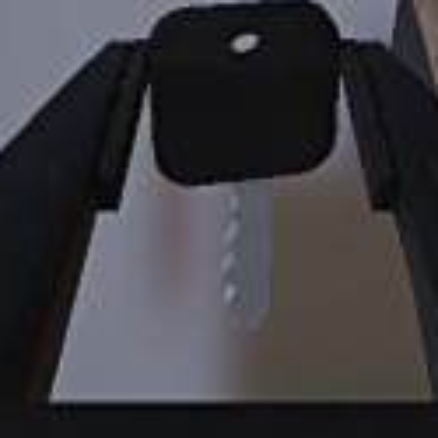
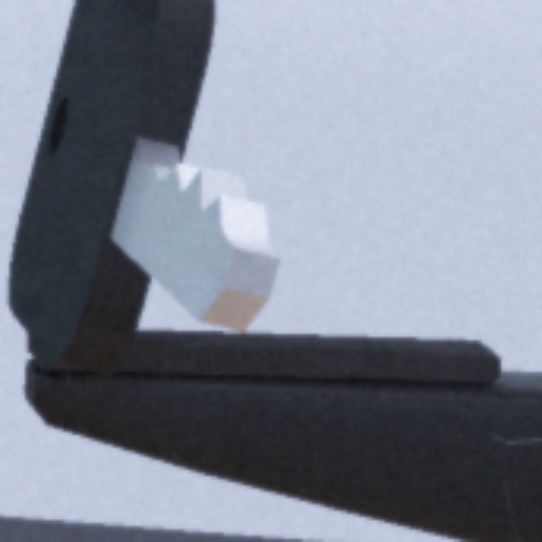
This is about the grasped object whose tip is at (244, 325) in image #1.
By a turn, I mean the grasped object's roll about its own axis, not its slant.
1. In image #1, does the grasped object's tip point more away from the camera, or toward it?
Away

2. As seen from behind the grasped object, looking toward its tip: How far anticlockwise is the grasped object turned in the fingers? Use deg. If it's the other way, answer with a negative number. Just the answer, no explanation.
10.8

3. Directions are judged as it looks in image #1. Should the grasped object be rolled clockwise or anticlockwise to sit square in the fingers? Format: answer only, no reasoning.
Clockwise

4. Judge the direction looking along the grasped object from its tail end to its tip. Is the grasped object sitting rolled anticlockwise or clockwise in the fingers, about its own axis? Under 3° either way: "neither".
Anticlockwise
